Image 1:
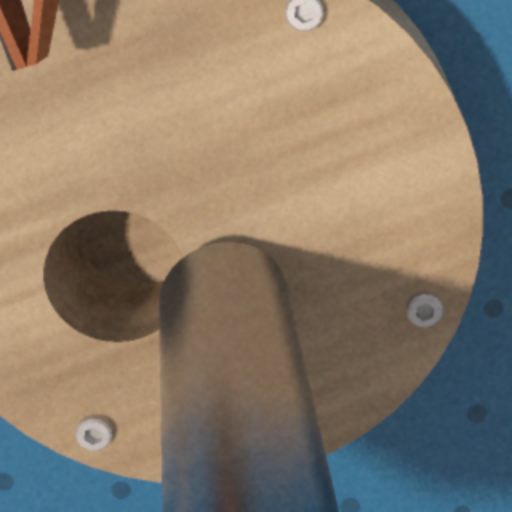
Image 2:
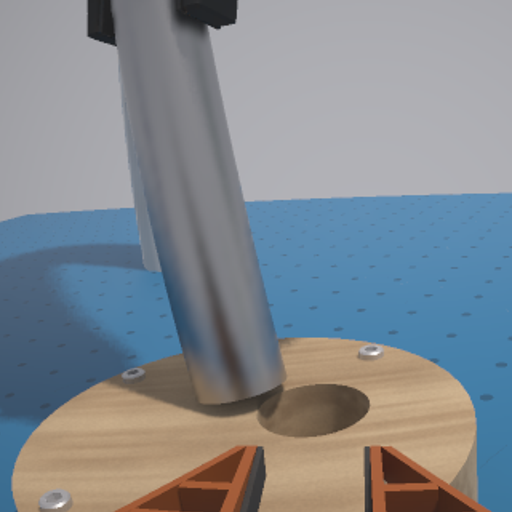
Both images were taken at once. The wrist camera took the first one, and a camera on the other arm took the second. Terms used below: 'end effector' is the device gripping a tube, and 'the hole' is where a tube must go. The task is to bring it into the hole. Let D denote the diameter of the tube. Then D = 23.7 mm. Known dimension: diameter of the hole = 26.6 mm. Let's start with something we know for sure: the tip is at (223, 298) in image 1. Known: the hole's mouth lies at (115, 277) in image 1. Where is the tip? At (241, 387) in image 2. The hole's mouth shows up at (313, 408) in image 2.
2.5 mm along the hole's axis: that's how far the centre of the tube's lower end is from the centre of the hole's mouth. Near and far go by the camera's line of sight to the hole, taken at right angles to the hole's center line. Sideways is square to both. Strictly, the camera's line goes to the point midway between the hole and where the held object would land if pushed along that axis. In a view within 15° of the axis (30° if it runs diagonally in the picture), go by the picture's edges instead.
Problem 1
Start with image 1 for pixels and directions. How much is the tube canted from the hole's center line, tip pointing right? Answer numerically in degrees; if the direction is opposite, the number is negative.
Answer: -11

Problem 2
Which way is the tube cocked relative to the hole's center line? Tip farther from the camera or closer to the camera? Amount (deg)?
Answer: 3 degrees closer
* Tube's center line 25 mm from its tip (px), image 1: (234, 382)
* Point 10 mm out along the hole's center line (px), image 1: (103, 302)
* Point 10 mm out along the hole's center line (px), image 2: (307, 369)
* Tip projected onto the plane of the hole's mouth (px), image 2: (243, 396)
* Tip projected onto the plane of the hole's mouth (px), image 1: (225, 292)
